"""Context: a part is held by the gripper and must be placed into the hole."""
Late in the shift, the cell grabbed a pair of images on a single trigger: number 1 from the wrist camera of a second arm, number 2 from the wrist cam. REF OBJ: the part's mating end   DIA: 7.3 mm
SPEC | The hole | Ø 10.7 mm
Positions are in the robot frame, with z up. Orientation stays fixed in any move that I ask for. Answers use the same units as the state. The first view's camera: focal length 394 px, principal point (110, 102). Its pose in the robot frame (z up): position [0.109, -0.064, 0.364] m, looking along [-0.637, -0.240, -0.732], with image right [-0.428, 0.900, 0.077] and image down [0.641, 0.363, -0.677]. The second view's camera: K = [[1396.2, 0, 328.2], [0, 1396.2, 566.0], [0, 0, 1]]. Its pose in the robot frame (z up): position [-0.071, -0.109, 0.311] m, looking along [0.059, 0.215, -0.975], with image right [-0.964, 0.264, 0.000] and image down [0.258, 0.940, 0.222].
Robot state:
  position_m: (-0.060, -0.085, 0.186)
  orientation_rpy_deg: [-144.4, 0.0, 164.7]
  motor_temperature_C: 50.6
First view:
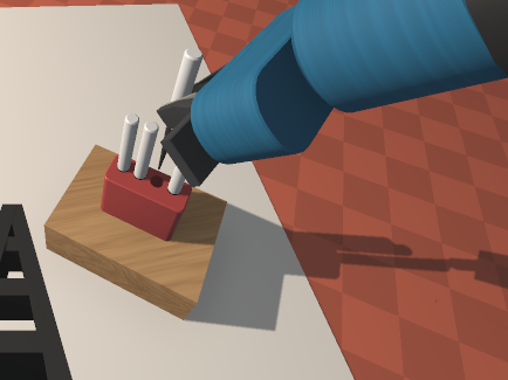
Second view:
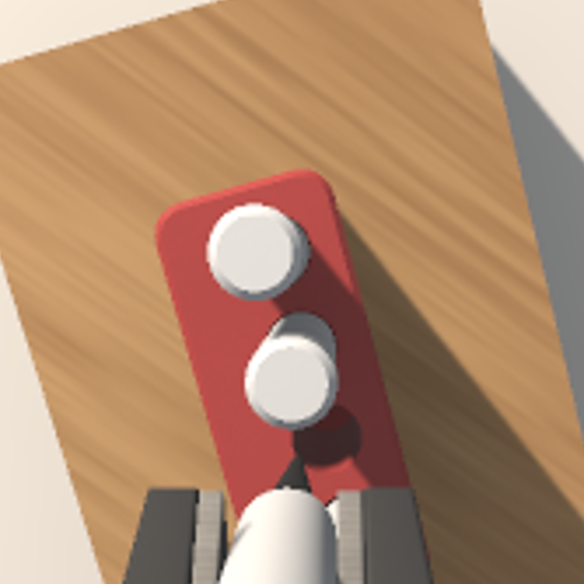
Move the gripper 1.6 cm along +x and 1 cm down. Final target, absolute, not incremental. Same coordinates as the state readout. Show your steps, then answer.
Now at (-0.060, -0.085, 0.186)
Move by (0.016, 0.000, -0.010)
x: -0.060 + 0.016 = -0.044
y: -0.085 + 0.000 = -0.085
z: 0.186 - 0.010 = 0.176
Final answer: (-0.044, -0.085, 0.176)
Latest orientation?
[-144.4, 0.0, 164.7]
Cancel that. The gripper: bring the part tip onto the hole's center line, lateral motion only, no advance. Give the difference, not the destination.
(-0.004, 0.001, 0.000)
